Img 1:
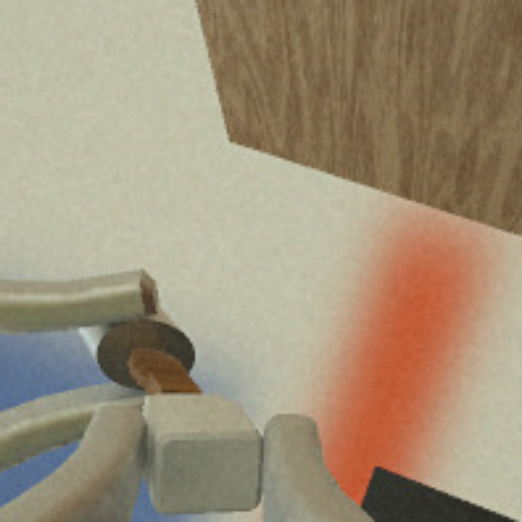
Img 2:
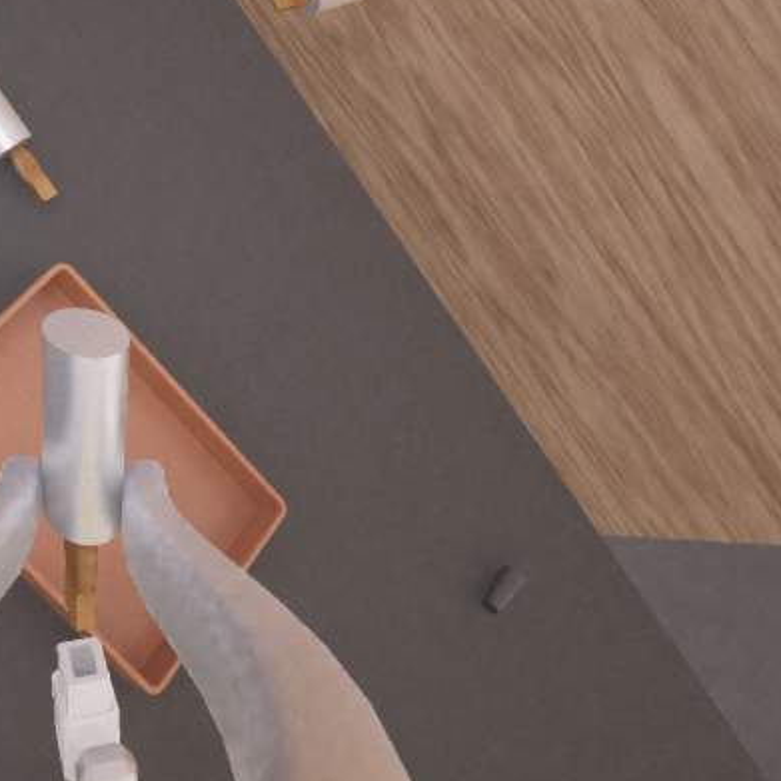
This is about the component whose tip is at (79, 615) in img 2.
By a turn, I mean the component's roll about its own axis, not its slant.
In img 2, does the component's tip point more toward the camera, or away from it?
away

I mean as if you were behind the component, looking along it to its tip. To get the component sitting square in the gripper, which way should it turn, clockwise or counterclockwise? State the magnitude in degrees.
clockwise, 21°

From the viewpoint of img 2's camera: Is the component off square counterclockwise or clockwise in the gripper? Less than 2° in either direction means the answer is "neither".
counterclockwise
